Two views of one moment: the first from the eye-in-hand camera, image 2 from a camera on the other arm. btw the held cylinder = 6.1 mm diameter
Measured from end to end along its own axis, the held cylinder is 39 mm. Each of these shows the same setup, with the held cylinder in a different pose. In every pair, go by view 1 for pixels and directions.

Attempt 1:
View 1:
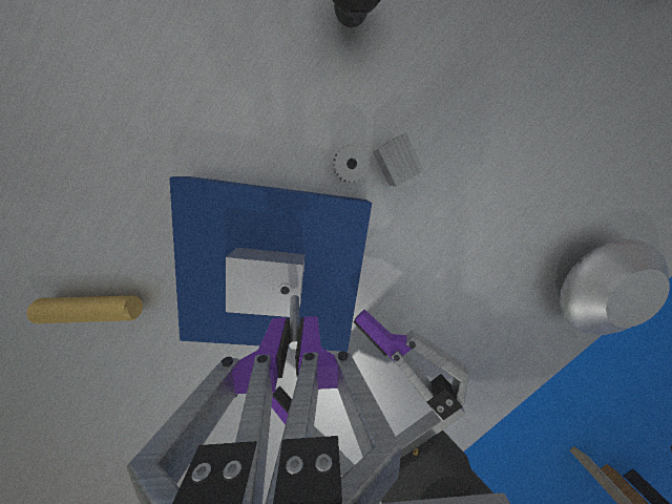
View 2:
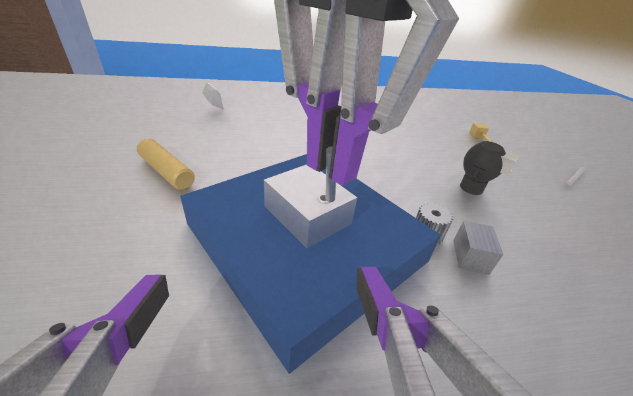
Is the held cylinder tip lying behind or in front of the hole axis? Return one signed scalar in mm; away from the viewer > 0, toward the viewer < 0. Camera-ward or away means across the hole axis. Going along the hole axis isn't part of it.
1
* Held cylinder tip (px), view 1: (294, 298)
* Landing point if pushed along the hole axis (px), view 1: (295, 294)
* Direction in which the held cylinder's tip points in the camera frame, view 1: [-0.15, -0.51, 0.85]

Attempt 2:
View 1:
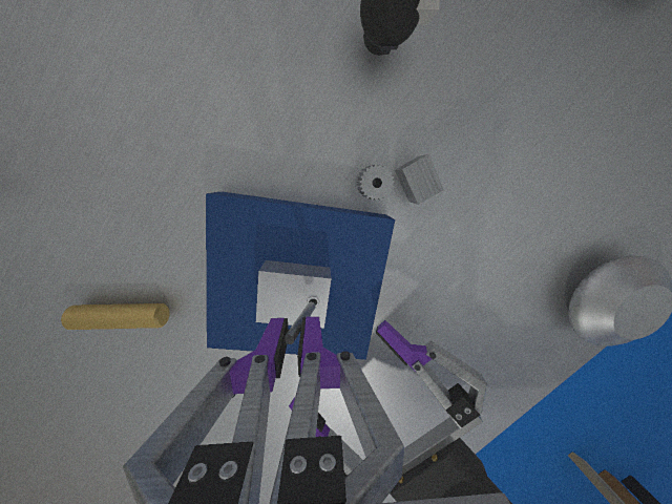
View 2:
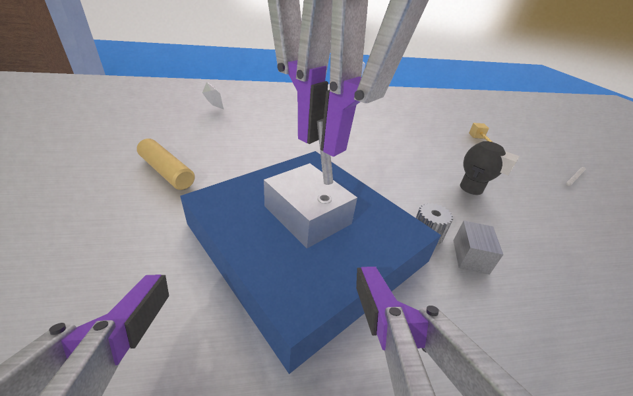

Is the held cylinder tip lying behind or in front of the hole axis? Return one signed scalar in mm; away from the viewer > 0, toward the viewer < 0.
-3
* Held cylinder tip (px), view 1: (311, 306)
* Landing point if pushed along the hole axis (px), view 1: (312, 299)
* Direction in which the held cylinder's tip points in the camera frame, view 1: [0.21, -0.28, 0.94]
